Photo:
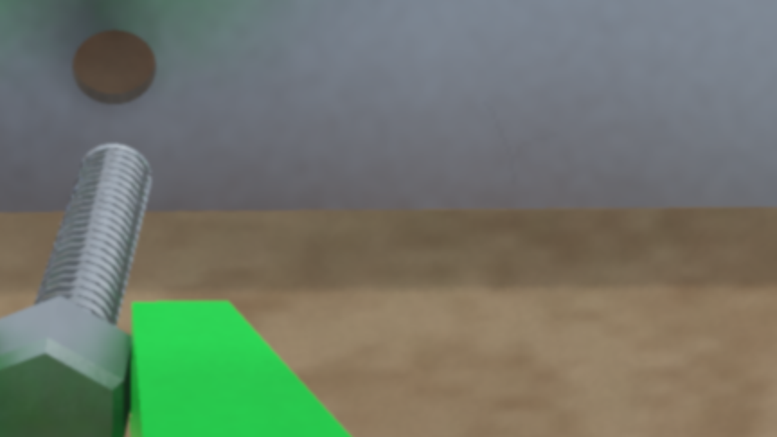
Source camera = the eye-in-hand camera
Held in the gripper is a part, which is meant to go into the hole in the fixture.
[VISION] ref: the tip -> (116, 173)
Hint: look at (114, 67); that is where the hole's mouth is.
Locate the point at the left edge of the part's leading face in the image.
(80, 171)
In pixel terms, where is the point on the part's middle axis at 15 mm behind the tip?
(76, 310)
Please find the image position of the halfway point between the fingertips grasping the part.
(55, 368)
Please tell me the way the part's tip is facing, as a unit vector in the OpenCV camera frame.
[0.13, -0.43, 0.89]
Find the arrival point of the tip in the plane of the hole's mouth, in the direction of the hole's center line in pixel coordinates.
(114, 120)
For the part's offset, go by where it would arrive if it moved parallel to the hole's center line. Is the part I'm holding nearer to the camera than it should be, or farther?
It's farther than it should be.
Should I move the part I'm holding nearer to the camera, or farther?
I should move it nearer.
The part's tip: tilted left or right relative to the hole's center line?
right
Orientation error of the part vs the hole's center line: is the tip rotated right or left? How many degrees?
10° right
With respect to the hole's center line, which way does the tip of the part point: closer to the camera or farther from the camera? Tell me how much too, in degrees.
1° farther
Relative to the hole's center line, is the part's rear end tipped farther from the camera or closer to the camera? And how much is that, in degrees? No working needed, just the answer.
1° closer
